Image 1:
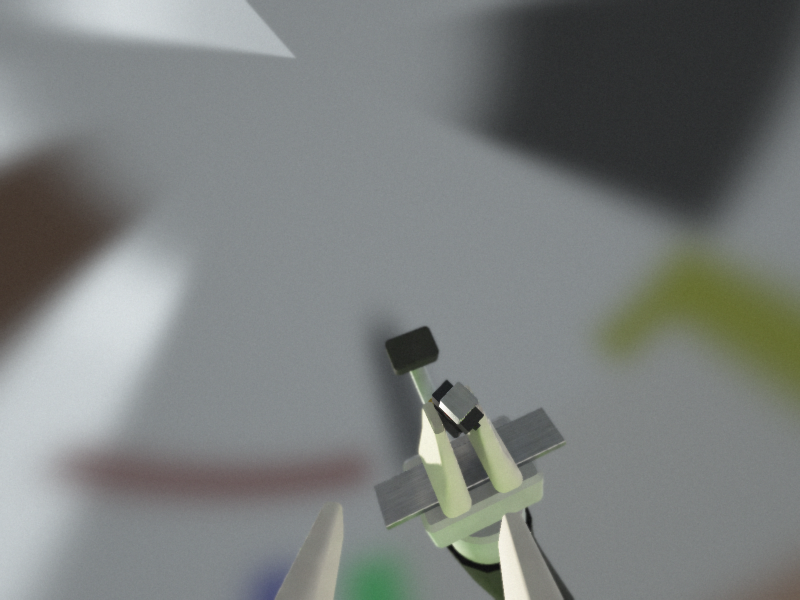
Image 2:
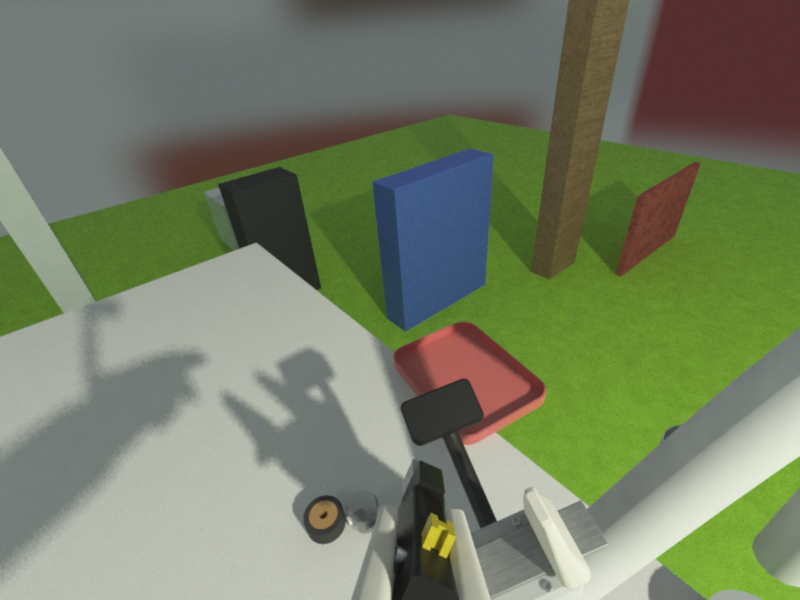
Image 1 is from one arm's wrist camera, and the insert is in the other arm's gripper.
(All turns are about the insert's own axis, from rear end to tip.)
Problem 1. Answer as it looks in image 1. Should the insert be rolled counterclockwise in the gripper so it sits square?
No
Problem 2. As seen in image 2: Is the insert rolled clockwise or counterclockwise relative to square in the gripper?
Clockwise
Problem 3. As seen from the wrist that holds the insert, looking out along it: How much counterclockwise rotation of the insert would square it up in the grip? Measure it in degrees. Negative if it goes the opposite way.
21.5
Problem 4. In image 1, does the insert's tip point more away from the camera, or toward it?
Toward
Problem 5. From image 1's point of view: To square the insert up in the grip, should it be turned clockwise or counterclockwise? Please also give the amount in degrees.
21.5° clockwise
